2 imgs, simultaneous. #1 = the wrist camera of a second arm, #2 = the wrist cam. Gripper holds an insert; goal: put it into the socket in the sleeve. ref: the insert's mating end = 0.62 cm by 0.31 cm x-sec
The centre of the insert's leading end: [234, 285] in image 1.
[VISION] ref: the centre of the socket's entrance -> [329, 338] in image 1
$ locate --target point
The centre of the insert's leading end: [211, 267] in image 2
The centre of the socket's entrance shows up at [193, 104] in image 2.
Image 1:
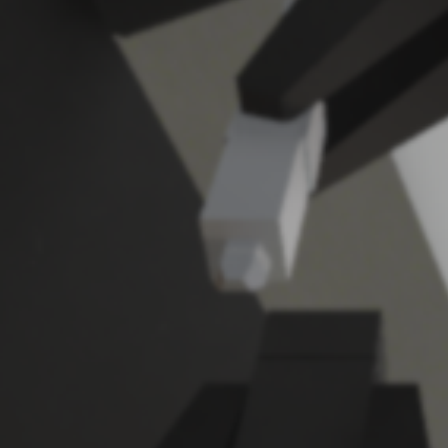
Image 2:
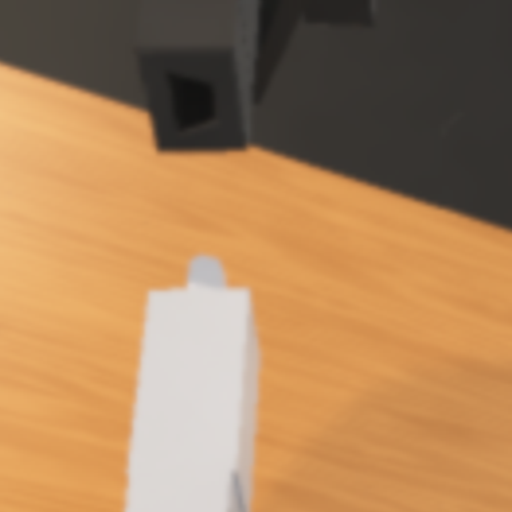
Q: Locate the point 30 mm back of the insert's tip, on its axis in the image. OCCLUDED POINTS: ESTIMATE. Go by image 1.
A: [271, 158]
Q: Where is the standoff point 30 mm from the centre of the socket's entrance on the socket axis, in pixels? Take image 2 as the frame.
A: [166, 348]
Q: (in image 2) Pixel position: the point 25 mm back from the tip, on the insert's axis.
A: [192, 474]
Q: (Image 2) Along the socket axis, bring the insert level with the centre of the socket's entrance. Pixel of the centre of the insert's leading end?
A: [217, 199]
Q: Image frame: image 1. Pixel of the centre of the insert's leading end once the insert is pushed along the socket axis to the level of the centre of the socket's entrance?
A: [220, 333]
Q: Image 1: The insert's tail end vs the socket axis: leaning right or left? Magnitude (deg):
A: 0 deg
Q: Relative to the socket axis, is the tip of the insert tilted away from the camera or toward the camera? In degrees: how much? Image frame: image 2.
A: 0 deg
